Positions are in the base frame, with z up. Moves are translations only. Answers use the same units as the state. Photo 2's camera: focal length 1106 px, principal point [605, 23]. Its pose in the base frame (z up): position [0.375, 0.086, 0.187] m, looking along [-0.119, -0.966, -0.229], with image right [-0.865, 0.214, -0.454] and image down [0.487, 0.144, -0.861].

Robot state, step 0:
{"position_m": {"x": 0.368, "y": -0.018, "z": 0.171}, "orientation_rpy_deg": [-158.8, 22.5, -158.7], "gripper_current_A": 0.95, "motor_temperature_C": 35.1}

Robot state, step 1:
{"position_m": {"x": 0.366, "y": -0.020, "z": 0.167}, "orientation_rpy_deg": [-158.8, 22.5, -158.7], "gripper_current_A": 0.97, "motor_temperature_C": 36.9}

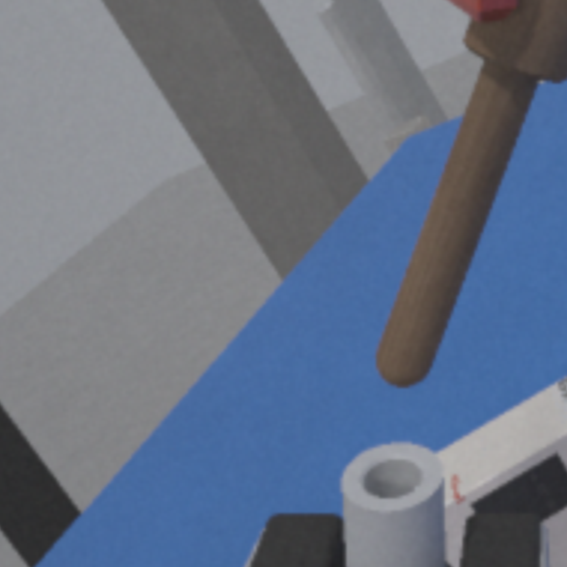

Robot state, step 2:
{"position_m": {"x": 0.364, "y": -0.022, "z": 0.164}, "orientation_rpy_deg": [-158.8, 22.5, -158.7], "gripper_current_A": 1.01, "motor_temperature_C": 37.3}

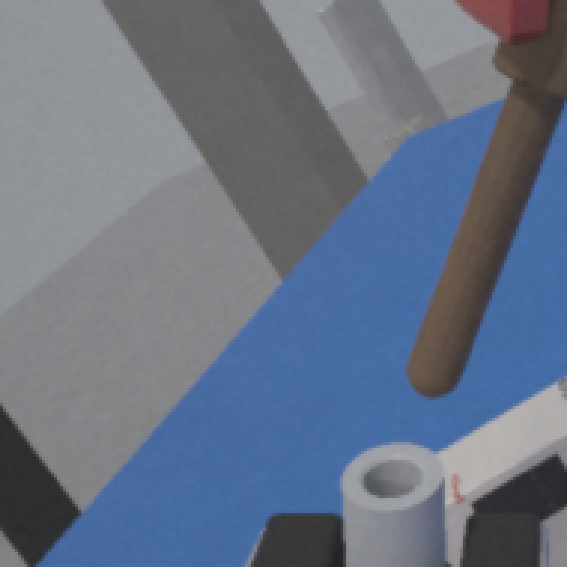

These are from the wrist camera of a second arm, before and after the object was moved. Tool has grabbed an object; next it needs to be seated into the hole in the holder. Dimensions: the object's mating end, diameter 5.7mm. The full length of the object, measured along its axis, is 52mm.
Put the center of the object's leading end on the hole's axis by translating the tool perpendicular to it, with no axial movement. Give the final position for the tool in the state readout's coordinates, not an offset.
{"x": 0.367, "y": -0.020, "z": 0.165}

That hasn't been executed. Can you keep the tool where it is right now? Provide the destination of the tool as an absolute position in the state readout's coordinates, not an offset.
{"x": 0.364, "y": -0.022, "z": 0.164}

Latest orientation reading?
[-158.8, 22.5, -158.7]

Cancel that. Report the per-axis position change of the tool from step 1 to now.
{"x": -0.002, "y": -0.002, "z": -0.003}
